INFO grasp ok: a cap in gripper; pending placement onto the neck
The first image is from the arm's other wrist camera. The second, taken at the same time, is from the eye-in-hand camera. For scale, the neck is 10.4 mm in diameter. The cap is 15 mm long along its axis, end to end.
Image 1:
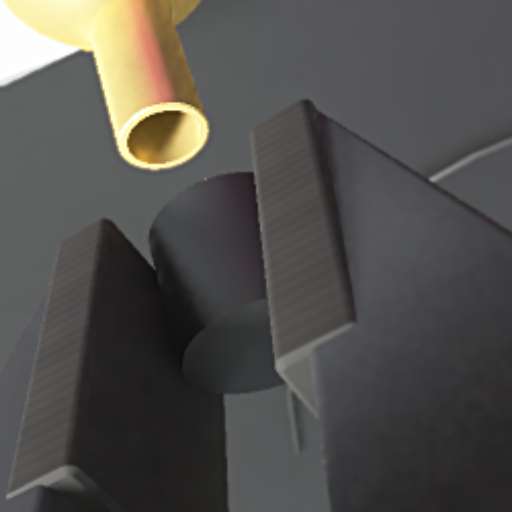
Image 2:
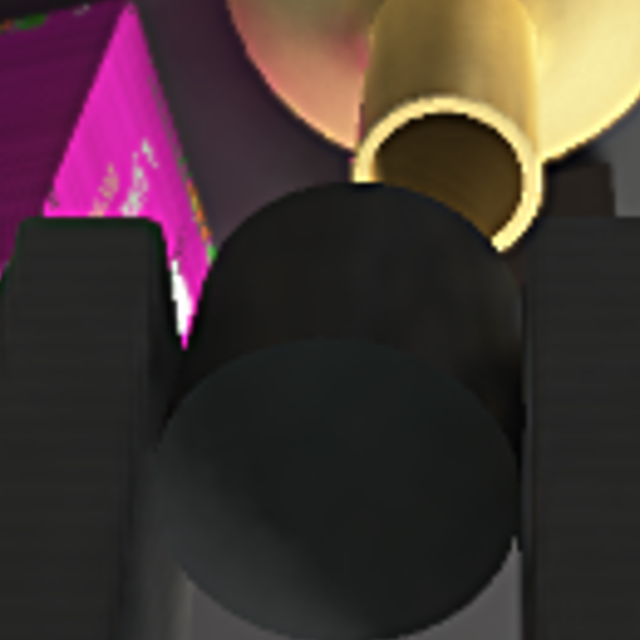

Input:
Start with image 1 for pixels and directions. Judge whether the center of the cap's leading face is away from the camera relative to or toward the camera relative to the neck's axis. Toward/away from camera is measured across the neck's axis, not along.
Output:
Toward

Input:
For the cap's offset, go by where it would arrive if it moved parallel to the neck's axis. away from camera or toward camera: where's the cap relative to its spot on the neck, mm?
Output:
toward camera, 1.7 mm

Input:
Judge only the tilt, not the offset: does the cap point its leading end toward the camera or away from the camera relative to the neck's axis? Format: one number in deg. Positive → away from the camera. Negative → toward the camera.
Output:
+1
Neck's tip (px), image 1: [164, 138]
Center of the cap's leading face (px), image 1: [224, 224]
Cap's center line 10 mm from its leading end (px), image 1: [252, 304]
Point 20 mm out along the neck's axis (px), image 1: [206, 280]
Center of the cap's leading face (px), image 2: [361, 324]
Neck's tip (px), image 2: [445, 183]
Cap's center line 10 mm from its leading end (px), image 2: [345, 436]
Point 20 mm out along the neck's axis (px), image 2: [436, 368]
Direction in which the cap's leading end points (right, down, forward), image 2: [0.03, -0.49, 0.87]
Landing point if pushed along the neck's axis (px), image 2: [377, 187]
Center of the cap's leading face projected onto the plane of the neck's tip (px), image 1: [190, 119]
